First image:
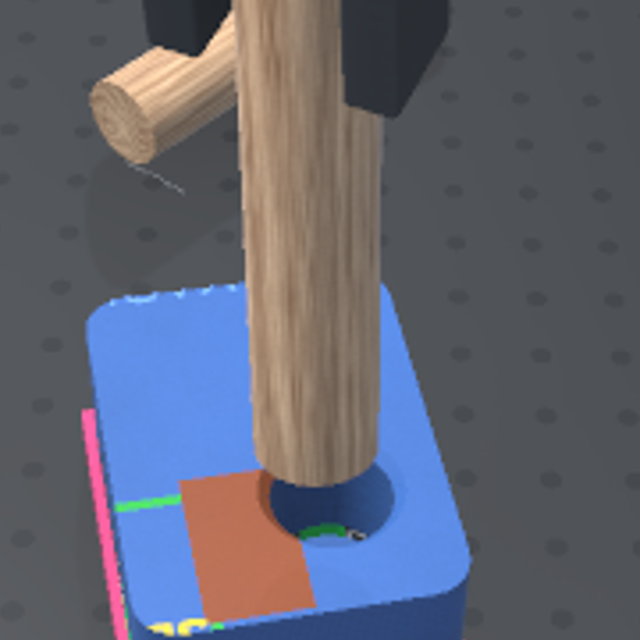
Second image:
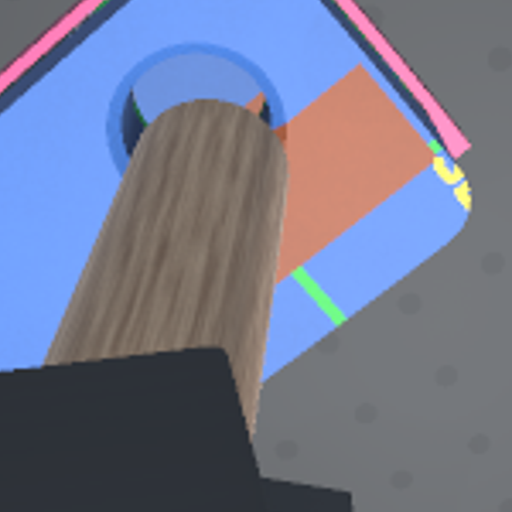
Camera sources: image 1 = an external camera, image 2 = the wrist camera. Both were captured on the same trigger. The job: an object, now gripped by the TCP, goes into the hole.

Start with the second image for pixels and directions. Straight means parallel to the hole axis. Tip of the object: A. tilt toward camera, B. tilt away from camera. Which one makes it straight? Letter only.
B
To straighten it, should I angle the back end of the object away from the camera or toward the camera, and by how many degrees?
Toward the camera, 5.3 degrees
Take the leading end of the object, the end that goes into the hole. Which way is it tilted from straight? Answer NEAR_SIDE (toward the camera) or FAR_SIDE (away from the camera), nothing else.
NEAR_SIDE
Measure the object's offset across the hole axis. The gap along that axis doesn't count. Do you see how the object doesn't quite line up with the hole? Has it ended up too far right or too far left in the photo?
It's ended up too far right.
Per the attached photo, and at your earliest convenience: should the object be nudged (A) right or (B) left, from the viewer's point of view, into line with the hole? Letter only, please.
B
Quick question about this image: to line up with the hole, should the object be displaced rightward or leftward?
It should be displaced leftward.
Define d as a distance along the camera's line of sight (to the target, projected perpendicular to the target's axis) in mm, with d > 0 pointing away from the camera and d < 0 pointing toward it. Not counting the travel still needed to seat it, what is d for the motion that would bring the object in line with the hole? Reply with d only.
-1.6
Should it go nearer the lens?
Yes
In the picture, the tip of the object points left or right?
right
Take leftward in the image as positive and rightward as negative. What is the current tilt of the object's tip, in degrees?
-5.3°
